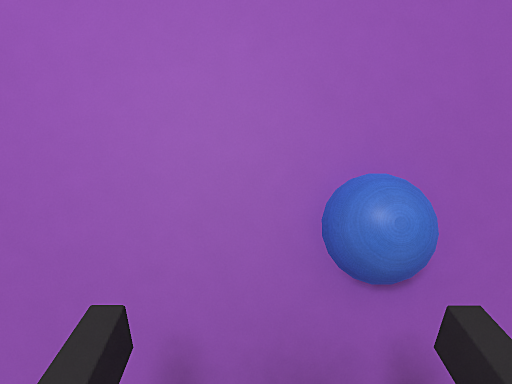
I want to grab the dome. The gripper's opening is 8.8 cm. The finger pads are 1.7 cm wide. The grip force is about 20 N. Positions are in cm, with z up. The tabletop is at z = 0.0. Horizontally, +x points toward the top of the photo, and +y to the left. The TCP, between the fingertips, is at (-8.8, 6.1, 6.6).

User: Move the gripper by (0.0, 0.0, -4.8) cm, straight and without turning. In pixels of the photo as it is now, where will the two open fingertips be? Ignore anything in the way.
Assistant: (170, 302) and (376, 302)

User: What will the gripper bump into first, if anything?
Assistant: Nothing

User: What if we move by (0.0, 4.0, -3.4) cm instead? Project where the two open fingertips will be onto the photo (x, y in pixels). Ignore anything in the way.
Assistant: (56, 308) and (286, 308)

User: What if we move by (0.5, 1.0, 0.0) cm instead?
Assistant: (93, 309) and (402, 310)

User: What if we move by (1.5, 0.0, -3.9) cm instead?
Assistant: (166, 268) and (381, 269)

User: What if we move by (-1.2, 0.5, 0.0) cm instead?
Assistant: (106, 374) and (425, 373)
